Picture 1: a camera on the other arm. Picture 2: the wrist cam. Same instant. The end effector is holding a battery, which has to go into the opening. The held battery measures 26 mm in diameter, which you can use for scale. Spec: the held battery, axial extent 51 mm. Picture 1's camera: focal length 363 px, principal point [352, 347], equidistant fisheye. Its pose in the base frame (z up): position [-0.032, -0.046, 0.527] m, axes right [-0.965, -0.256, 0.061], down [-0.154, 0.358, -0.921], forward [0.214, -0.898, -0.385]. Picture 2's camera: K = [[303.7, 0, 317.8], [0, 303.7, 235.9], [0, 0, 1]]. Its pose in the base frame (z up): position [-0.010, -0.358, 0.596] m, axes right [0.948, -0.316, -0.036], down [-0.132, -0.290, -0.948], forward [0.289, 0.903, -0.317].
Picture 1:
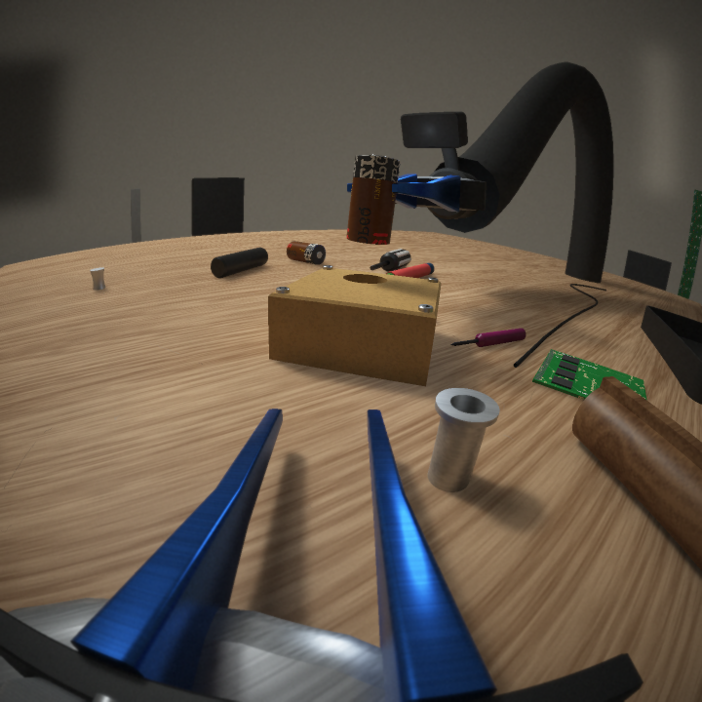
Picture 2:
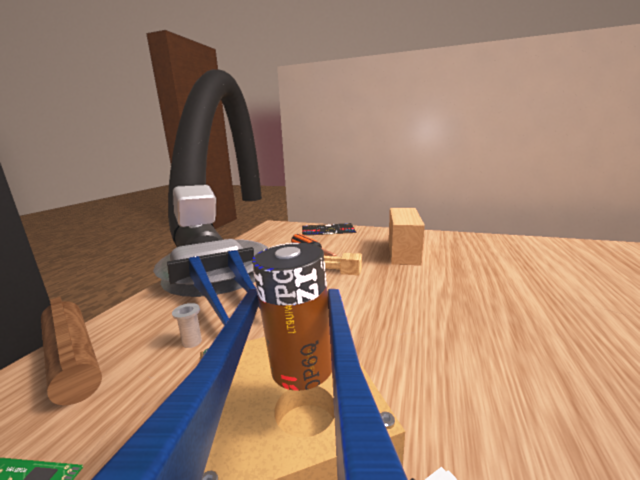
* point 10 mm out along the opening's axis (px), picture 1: [366, 262]
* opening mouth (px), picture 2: [305, 408]
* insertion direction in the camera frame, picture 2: [0.04, 0.95, 0.32]
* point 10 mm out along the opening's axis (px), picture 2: [304, 390]
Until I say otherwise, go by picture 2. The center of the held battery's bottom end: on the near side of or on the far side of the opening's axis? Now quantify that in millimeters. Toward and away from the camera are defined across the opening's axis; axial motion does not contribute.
near side, 0.3 mm
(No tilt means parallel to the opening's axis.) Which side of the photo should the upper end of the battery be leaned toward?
The right.
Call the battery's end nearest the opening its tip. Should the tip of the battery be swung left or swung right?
It should be swung left.
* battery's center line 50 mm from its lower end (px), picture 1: [377, 158]
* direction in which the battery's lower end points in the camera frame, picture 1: [-0.11, 0.91, 0.41]
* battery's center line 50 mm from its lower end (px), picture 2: [287, 254]
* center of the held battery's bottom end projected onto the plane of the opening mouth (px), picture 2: [305, 408]
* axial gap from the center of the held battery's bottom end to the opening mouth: 22.9 mm
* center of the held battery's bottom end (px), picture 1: [368, 241]
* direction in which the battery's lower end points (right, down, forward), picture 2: [0.09, 0.94, 0.32]
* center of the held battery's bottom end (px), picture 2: [302, 366]
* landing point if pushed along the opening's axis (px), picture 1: [365, 278]
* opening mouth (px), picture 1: [365, 278]
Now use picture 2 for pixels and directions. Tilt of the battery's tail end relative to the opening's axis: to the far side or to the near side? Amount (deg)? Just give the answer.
far side, 0.3 degrees
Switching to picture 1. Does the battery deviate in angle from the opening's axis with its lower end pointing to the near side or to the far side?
far side
